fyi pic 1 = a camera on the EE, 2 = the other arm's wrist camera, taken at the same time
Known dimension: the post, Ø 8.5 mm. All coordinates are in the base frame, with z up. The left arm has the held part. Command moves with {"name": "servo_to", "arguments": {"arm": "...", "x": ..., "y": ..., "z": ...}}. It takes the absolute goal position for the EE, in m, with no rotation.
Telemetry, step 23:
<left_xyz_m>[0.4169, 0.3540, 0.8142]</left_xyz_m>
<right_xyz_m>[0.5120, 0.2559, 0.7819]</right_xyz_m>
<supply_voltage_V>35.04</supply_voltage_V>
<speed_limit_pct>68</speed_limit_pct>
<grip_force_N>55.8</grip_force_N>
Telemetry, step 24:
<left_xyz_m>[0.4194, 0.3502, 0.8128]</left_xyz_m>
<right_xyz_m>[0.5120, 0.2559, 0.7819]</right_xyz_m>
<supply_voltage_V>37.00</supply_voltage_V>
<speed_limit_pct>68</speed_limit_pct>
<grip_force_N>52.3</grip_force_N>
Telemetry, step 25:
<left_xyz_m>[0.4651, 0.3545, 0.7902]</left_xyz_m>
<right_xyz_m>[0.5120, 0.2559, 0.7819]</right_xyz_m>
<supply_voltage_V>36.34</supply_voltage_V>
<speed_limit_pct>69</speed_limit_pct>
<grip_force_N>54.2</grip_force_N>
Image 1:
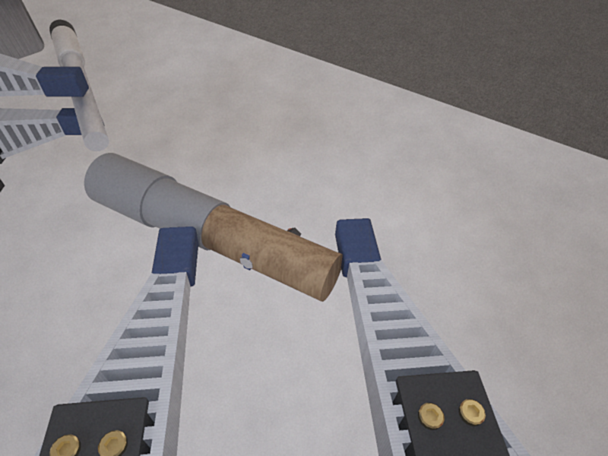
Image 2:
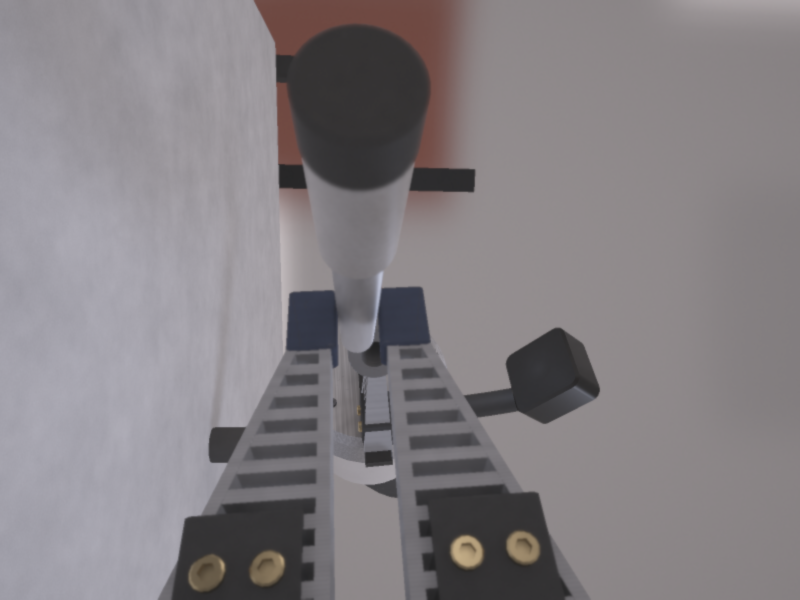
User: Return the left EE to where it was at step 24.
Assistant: {"name": "servo_to", "arguments": {"arm": "left", "x": 0.4194, "y": 0.3502, "z": 0.8128}}
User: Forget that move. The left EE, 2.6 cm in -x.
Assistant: {"name": "servo_to", "arguments": {"arm": "left", "x": 0.4391, "y": 0.3545, "z": 0.7902}}
